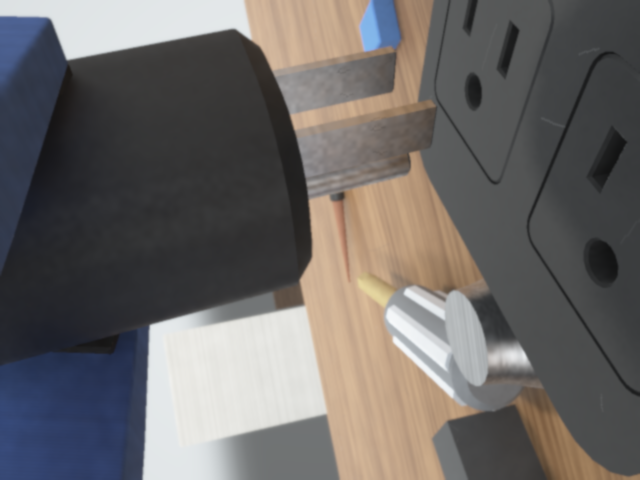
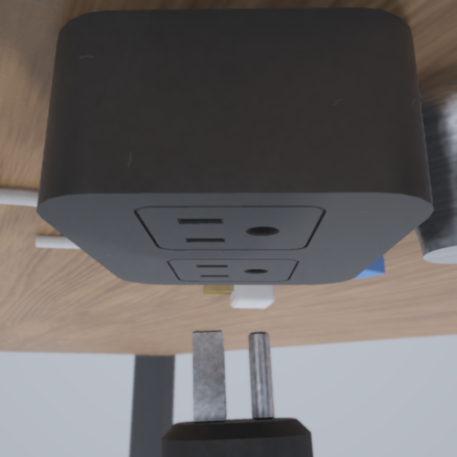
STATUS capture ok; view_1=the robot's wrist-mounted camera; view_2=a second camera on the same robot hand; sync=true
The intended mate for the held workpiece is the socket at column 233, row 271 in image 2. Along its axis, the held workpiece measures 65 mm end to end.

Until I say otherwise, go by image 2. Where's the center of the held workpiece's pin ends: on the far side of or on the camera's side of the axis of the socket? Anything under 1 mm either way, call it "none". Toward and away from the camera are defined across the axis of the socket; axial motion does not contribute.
Camera's side
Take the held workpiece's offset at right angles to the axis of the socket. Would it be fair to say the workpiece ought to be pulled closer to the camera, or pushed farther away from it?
pushed
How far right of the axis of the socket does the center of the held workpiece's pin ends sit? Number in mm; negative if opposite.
-0.3
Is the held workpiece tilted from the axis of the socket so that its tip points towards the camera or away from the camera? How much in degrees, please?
Away, 3 degrees
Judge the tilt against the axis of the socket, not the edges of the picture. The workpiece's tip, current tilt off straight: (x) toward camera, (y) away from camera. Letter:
y
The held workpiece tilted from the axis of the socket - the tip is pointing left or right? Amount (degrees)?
Left, 2 degrees
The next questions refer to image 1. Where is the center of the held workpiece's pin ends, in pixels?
(409, 126)
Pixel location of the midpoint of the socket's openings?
(480, 59)
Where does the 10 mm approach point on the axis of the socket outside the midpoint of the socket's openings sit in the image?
(421, 67)
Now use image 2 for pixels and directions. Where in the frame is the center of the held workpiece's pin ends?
(232, 334)
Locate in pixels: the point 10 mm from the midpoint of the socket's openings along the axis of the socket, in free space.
(233, 310)
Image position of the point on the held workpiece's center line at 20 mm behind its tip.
(236, 431)
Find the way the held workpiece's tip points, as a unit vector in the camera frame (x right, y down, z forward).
[-0.04, -0.94, 0.34]
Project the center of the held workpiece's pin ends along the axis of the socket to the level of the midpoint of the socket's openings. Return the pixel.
(232, 259)
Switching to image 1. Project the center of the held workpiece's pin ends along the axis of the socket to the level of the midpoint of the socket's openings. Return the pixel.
(521, 109)
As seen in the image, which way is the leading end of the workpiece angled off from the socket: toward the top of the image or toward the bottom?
top
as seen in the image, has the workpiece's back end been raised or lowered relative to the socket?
it's been lowered.
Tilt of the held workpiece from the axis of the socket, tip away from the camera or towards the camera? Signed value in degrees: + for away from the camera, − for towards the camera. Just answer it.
1
